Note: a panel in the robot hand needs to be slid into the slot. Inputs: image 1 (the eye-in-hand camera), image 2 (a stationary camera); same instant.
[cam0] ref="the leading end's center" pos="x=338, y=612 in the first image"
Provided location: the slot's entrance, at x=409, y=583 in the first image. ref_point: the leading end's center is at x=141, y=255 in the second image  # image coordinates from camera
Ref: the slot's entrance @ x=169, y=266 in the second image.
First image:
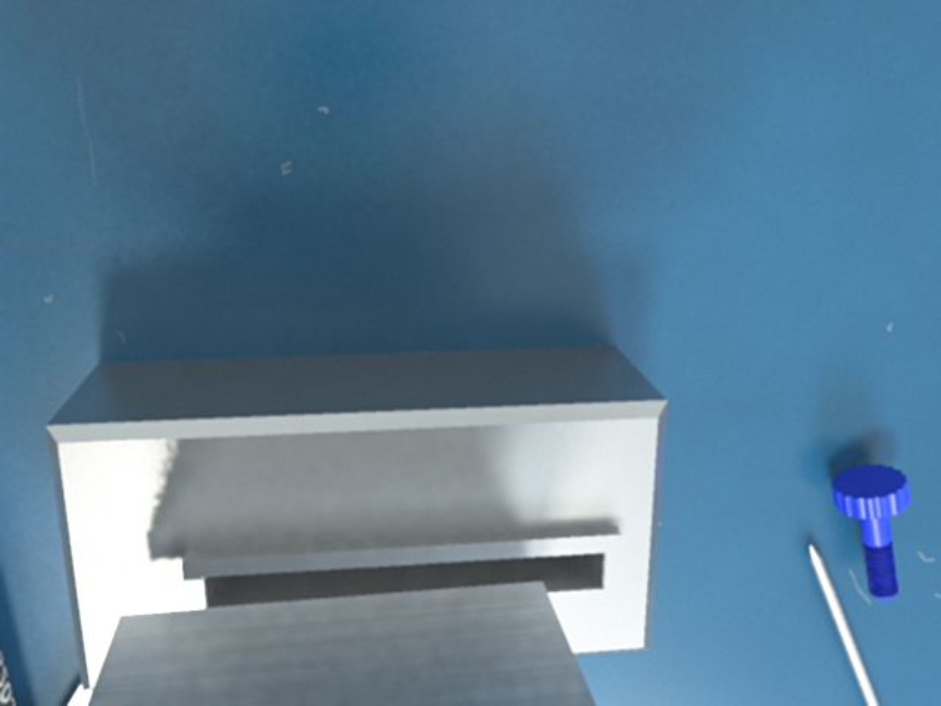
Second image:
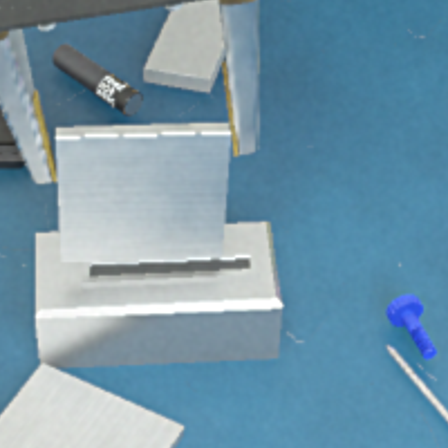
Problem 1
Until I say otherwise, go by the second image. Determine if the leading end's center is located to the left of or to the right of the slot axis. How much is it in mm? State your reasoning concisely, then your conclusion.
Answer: Leading end at x=141, y=255, slot at x=169, y=266
Gap along the axis ≈ 5.9 mm
Pushed straight in, it lands at x=141, y=267
Its miss has a component of 28.2 px to the left
Scale that way ≈ 3.02 px/mm
Offset = 28.2 / 3.02 = 9.3 mm
Answer: 9.3 mm left
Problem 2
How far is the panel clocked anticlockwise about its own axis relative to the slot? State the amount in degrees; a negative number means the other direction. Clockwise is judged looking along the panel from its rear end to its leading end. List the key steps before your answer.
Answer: Across its leading end, its midline runs from x=61, y=257 to x=221, y=253
Matched to the slot, that would run from x=61, y=257 to x=221, y=253
So it's rolled about 0°
Answer: 0
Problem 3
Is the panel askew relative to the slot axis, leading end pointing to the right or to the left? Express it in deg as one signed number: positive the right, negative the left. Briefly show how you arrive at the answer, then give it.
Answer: Leading end at x=141, y=255
50 mm back along its center line: x=142, y=141
If it were straight, that would be at x=138, y=141
The difference has a component of 4.6 px to the right
At about 3.3 px/mm, that's 4.6 / 3.3 = 1.4 mm
Its rear end leans asin(1.4 / 50) = 2° that way, so its leading end points to the left
Answer: -2
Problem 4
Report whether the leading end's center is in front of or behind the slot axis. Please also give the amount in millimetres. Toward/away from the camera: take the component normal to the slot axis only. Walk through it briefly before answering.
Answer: The second image: leading end at x=141, y=255, slot at x=169, y=266
The first image: leading end at x=338, y=612, slot at x=409, y=583
Let g be the gap along the axis, d the offset away from the second image's camera, and s the offset to the right in the second image
s ≈ -9.3 mm
In the second image it looks 3.6 mm out along the axis: 0.68 g + 0.73 d + 0.01 s = 3.6
In the first image it looks 2.4 mm out along the axis: 0.51 g - 0.85 d + 0.11 s = 2.4
Solving: g = 5.9 mm, d = -0.5 mm
Answer: 0.5 mm in front
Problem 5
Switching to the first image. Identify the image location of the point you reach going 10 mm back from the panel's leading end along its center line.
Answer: x=340, y=660
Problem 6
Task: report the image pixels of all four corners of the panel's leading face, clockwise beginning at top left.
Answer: x=120, y=613, x=542, y=580, x=541, y=611, x=123, y=646
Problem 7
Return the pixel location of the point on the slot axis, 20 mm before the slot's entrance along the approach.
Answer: x=420, y=675
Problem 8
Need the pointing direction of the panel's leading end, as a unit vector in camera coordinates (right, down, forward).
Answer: [-0.15, -0.29, 0.95]
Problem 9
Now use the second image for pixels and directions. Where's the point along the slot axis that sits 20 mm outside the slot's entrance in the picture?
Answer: x=169, y=223
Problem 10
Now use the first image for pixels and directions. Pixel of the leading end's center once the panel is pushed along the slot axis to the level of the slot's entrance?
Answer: x=339, y=588
